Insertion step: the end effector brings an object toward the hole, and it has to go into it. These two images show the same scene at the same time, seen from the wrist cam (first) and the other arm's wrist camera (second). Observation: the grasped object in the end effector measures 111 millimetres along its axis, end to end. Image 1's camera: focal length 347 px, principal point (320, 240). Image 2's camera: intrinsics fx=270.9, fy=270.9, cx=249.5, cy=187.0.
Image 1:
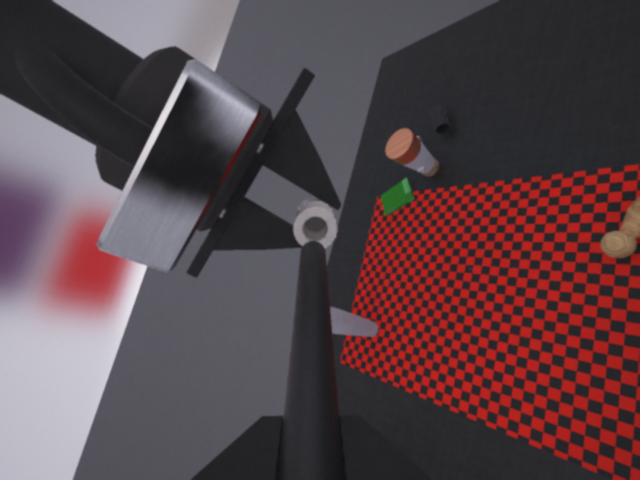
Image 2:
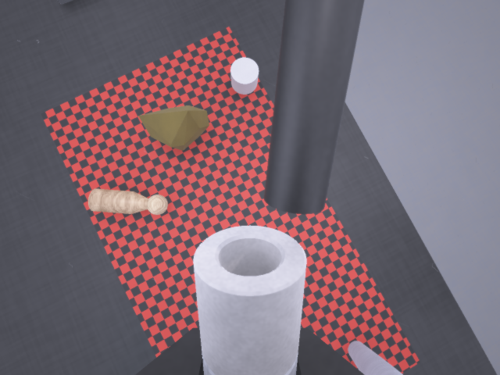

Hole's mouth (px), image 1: (315, 229)
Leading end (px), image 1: (313, 252)
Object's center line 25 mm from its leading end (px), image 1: (312, 277)
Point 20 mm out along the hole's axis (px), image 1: (315, 239)
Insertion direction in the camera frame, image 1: [-0.02, -0.24, 0.97]
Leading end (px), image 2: (293, 201)
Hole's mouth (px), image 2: (250, 252)
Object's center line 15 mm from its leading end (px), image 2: (306, 115)
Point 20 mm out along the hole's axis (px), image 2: (250, 142)
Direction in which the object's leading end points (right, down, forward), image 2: [-0.08, 0.94, 0.33]
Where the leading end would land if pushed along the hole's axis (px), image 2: (291, 241)
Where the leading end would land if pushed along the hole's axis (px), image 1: (313, 247)
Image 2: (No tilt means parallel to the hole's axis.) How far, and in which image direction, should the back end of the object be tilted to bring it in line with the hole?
4.6° to the left
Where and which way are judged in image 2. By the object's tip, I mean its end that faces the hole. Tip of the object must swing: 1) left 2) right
2
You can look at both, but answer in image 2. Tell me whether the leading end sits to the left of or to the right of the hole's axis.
Right
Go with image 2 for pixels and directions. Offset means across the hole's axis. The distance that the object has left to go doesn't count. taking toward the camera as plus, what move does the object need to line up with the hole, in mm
+4.4 mm
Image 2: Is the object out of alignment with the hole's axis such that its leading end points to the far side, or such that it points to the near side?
Near side
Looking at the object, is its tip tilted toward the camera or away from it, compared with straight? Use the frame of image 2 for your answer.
toward
